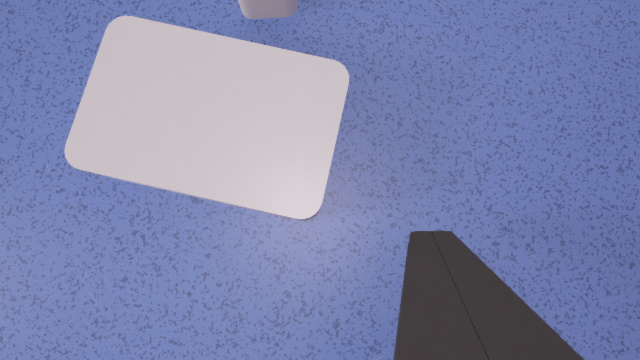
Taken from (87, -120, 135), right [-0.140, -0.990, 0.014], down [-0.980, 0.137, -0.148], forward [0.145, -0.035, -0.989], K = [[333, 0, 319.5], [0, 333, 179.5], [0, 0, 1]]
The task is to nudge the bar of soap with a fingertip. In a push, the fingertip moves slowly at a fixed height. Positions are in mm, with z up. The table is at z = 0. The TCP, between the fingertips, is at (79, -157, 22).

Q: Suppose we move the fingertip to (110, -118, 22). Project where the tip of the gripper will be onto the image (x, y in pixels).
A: (299, 164)

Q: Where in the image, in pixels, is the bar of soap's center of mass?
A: (220, 124)

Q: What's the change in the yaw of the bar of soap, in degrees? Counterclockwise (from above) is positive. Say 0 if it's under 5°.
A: 0

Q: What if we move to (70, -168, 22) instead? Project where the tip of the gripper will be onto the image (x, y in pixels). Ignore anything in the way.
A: (465, 261)

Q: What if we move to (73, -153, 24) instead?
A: (419, 260)

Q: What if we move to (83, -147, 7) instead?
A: (385, 230)
